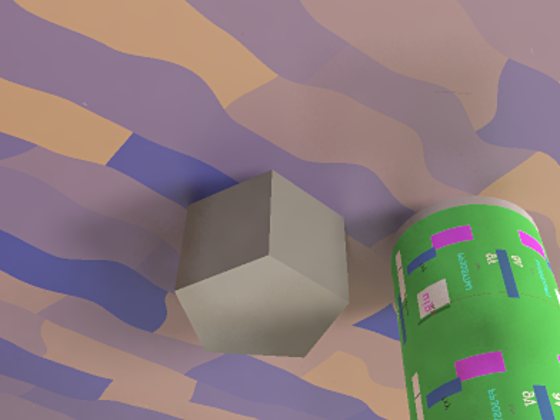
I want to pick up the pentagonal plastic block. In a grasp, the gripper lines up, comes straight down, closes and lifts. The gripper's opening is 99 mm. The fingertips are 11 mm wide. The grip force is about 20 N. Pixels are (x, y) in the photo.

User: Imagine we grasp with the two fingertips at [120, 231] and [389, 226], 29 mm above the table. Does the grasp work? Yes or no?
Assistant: No
